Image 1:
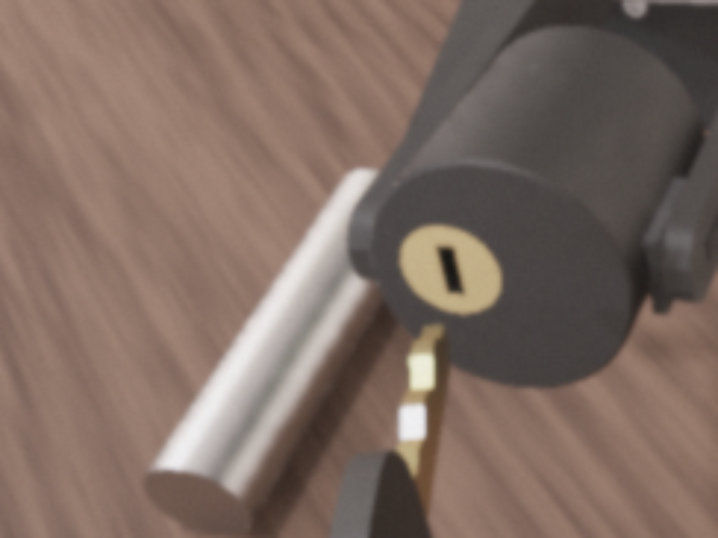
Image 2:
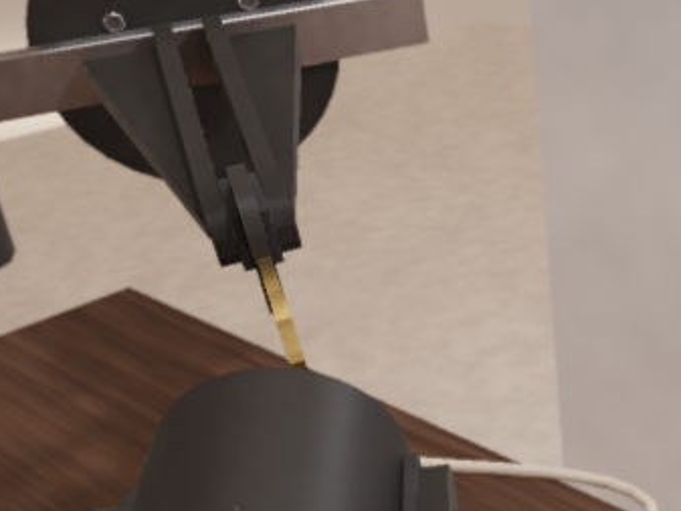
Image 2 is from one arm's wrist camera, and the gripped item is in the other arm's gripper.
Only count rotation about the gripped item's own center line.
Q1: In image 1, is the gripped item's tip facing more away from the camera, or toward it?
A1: Away
